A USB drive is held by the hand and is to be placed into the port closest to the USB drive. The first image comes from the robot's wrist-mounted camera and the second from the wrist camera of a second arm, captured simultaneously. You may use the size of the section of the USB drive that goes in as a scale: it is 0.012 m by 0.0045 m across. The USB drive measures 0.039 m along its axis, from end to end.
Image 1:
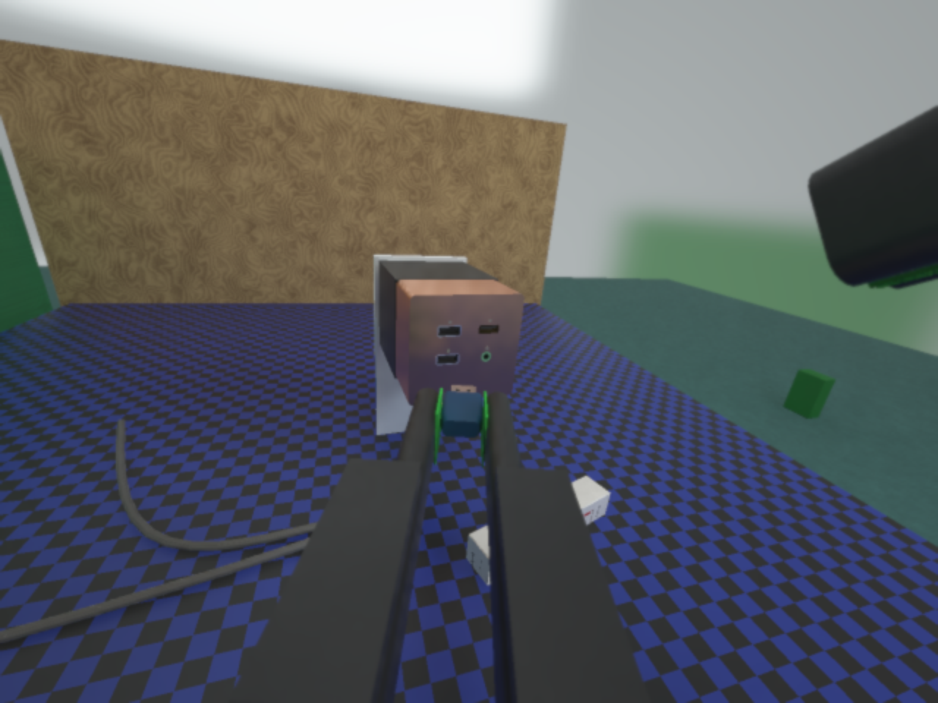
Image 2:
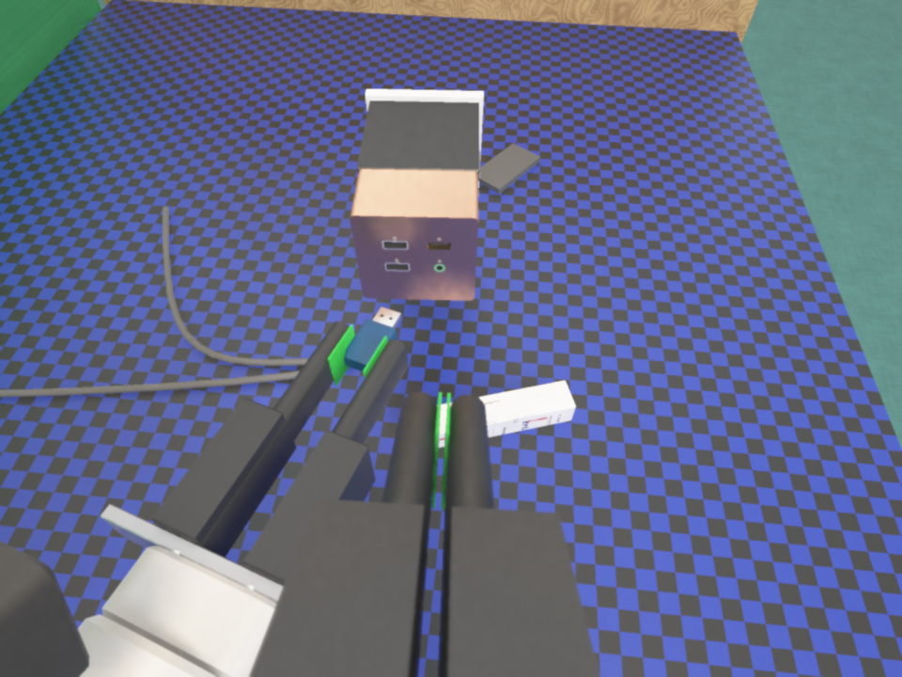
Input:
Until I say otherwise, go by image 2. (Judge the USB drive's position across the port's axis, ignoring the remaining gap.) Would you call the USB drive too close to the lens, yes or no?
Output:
No
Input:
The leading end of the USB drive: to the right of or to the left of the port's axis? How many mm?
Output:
0 mm
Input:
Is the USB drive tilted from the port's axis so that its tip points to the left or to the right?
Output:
Right
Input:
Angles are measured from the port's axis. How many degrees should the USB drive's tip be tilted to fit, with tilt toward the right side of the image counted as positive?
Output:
-21°
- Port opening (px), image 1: (447, 359)
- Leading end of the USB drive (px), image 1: (463, 389)
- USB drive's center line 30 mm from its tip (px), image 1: (461, 418)
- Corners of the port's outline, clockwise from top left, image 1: (437, 356), (458, 354), (457, 362), (437, 364)
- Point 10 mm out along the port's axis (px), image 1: (453, 366)
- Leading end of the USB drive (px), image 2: (391, 312)
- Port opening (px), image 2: (397, 267)
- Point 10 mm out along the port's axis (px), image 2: (395, 280)
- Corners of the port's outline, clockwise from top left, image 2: (385, 263), (408, 264), (408, 270), (386, 269)
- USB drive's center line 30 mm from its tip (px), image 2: (365, 353)
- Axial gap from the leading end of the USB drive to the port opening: 30 mm
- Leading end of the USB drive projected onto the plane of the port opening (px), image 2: (396, 271)
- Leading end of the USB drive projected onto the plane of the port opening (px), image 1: (445, 365)
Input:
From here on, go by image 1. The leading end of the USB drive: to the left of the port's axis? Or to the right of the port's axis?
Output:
Left
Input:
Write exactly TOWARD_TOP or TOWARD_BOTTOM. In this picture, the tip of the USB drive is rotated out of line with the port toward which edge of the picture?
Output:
TOWARD_BOTTOM
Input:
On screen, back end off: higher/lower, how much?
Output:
Higher, 4°
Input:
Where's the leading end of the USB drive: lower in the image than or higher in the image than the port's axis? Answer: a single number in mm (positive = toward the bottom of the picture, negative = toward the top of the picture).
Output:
4
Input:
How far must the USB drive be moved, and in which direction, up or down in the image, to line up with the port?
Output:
4 mm up
